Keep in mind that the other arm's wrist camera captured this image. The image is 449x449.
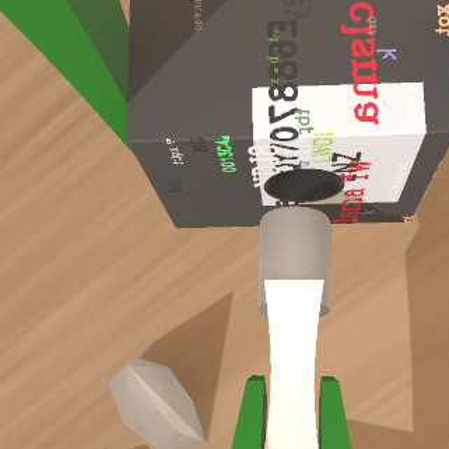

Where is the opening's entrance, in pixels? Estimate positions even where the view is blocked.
(304, 186)

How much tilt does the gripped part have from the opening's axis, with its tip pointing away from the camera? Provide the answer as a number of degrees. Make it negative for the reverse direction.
+2

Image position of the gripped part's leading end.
(295, 220)

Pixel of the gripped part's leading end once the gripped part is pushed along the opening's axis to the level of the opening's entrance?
(294, 184)

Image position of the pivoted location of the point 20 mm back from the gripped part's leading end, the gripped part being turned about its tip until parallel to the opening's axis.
(298, 338)

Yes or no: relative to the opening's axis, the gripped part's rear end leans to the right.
No

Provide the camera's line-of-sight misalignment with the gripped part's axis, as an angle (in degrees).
67°

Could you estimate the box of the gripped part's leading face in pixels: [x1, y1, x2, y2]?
[262, 206, 328, 233]

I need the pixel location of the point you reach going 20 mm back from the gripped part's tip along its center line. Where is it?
(293, 337)

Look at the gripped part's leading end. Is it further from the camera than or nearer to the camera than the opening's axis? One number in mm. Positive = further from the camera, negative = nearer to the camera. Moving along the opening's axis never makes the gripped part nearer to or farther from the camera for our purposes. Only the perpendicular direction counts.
-1.0

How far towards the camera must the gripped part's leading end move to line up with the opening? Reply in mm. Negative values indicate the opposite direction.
-1.0
